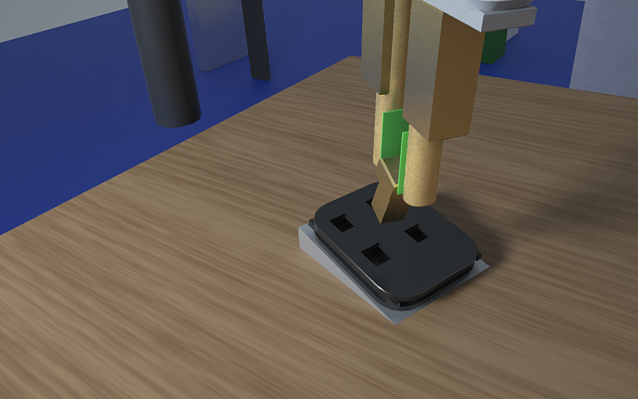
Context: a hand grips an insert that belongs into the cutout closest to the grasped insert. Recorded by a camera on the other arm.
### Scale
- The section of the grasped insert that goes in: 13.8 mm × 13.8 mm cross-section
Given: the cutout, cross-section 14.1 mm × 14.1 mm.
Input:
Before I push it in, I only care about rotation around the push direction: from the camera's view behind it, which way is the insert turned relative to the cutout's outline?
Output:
Clockwise

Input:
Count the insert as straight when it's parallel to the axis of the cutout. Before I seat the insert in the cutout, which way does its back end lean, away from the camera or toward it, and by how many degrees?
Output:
Toward the camera, by 8.7 degrees.

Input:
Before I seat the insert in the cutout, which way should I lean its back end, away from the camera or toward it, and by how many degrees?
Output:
Away from the camera, by 8.7 degrees.

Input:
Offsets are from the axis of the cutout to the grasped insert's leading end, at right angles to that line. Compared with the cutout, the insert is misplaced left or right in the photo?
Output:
Right

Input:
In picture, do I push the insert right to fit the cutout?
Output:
No

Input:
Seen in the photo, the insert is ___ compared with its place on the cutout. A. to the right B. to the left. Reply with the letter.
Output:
A

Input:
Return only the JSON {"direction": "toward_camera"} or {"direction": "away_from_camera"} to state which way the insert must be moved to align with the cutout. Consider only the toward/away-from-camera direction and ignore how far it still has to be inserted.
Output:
{"direction": "toward_camera"}

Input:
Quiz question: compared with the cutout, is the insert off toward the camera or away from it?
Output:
Away from it

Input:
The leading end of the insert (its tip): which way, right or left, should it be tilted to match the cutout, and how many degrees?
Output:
Right, 8.3°

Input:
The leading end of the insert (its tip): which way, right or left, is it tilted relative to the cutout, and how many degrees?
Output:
Left, 8.3°

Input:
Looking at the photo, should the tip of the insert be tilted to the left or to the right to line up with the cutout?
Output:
To the right.
